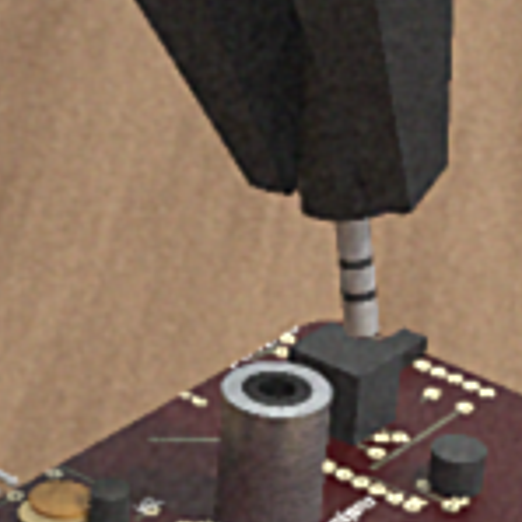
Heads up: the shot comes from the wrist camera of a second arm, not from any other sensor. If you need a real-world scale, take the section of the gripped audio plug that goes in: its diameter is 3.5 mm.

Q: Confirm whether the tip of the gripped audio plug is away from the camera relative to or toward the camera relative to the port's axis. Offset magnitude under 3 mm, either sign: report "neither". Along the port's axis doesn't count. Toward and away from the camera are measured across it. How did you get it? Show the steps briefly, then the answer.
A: Leading end at (362, 335), port at (277, 389)
Gap along the axis ≈ 7.1 mm
Pushed straight in, it lands at (356, 396)
Its miss has a component of 0.5 px toward the camera
Scale that way ≈ 4.95 px/mm
Offset = 0.5 / 4.95 = 0.1 mm
So: neither
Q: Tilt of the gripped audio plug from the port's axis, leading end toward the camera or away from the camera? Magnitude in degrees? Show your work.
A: If it were straight, the gripped audio plug would be seen about 61° from end-on
It's seen about 68° from end-on
Its upper end leans 68 - 61 = 7° away from the camera, so its leading end points toward the camera
So: Toward, 7°
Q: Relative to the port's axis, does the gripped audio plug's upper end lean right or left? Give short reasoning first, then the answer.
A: Leading end at (362, 335)
20 mm back along its center line: (345, 146)
If it were straight, that would be at (379, 154)
The difference has a component of 34.4 px left
At about 10.3 px/mm, that's 34.4 / 10.3 = 3.3 mm
Its upper end leans asin(3.3 / 20) = 9° that way, so its leading end points right
So: Left
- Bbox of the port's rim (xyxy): [257, 379, 296, 398]
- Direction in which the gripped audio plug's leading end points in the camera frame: [0.07, 0.93, 0.36]
